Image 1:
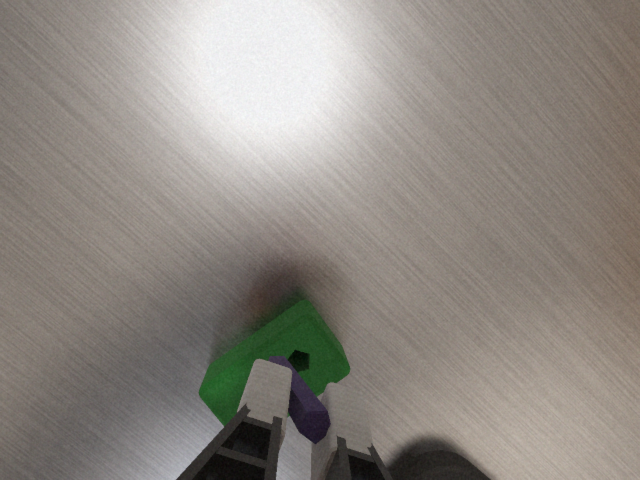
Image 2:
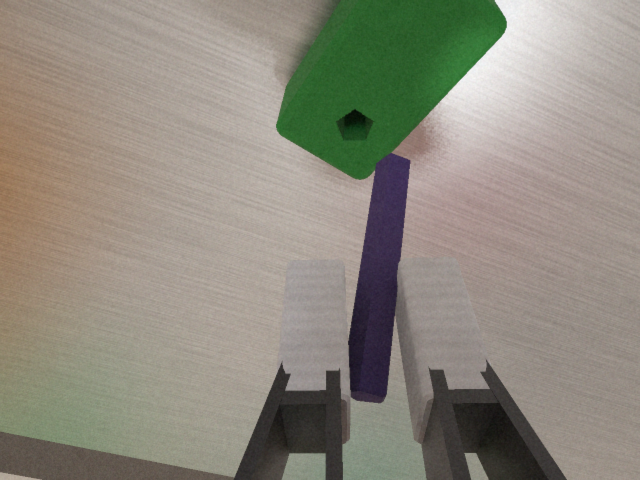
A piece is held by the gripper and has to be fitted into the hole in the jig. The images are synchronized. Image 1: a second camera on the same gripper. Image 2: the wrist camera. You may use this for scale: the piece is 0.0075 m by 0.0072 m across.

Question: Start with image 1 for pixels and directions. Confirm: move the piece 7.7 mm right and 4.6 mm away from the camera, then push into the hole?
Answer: No. Tilt the piece's back end 11 degrees left and 8 degrees away from the camera, pivoting on its tip. Roll it 14 degrees clockwise, as seen from its back end. Then make that move, and guide it straight in.
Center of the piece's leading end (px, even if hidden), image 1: x=276, y=365
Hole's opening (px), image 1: x=298, y=361
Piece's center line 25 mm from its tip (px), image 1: x=292, y=389
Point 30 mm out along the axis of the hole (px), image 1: x=303, y=403
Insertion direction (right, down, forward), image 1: [-0.08, -0.13, 0.99]
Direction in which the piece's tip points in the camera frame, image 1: [-0.26, 0.01, 0.96]
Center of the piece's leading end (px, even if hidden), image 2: x=394, y=164
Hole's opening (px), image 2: x=354, y=127
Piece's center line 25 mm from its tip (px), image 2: x=382, y=260
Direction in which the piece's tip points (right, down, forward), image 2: [0.19, -0.83, 0.53]
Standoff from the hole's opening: 12.7 mm
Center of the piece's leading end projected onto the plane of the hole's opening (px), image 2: x=391, y=132
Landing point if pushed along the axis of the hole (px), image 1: x=276, y=350
